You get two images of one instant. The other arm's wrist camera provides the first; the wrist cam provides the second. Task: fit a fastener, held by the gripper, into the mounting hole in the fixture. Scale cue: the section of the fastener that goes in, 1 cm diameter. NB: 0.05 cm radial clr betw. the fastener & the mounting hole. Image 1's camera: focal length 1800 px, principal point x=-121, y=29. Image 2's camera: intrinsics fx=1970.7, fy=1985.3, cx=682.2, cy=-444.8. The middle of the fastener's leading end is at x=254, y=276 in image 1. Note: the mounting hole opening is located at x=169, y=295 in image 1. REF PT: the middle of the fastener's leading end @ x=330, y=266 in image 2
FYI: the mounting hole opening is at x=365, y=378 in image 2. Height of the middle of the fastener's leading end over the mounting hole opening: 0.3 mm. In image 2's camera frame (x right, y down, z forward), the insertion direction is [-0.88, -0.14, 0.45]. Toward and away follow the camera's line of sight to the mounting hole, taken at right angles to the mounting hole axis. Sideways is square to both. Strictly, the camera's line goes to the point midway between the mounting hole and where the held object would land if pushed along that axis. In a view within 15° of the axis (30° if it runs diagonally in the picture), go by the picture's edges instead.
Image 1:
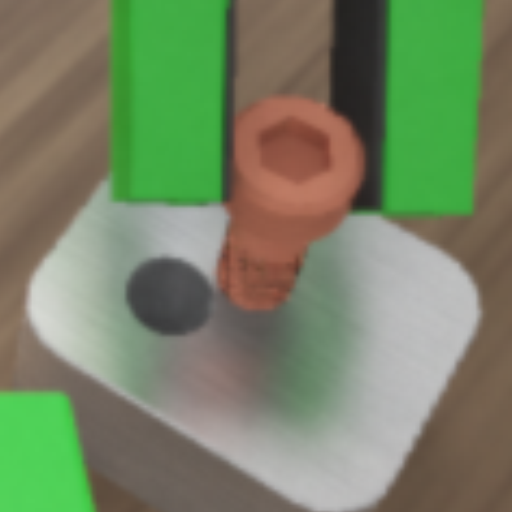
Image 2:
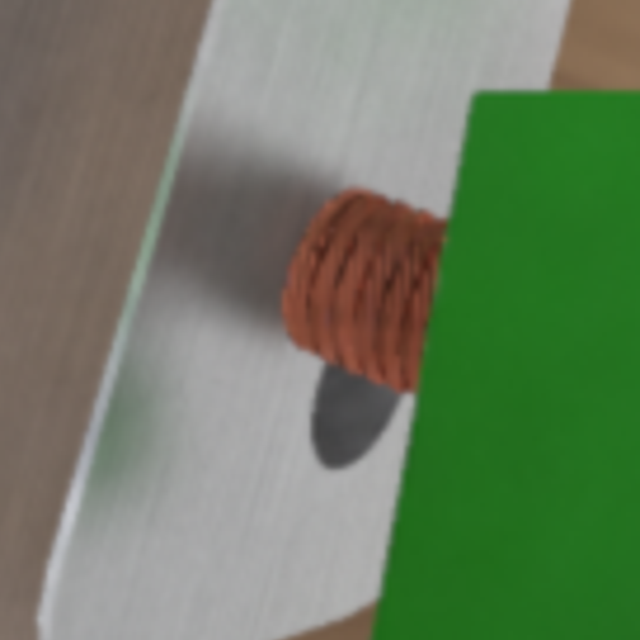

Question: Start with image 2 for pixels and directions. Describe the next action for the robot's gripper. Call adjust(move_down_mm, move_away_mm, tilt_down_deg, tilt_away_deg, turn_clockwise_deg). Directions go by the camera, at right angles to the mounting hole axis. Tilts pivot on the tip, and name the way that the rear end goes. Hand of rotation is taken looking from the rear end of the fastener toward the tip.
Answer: adjust(5.1, 9.8, -1, -2, 0)
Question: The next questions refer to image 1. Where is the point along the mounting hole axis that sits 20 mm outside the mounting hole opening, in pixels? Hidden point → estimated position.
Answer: x=194, y=216
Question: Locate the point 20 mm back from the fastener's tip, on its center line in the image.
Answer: x=279, y=199
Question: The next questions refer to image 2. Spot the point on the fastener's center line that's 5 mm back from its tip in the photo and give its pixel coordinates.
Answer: x=399, y=293
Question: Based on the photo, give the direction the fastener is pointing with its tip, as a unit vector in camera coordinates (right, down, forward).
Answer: [-0.89, -0.17, 0.42]
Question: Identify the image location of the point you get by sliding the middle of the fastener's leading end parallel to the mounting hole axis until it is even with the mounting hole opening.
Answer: x=325, y=264
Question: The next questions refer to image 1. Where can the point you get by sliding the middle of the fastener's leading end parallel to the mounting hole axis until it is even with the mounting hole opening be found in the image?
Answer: x=254, y=278
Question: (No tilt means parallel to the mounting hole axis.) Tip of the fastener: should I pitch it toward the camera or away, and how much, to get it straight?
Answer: Toward, 2°
